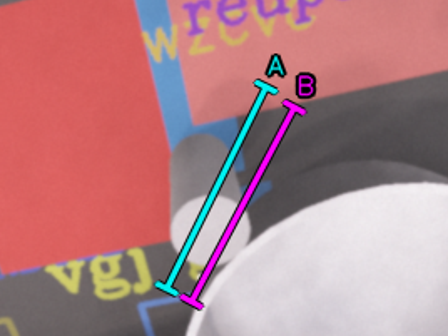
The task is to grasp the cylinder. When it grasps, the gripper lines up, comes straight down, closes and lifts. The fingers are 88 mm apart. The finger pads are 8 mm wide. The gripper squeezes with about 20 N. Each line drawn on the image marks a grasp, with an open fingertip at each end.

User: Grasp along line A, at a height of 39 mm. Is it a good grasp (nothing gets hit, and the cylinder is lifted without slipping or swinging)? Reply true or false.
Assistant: true
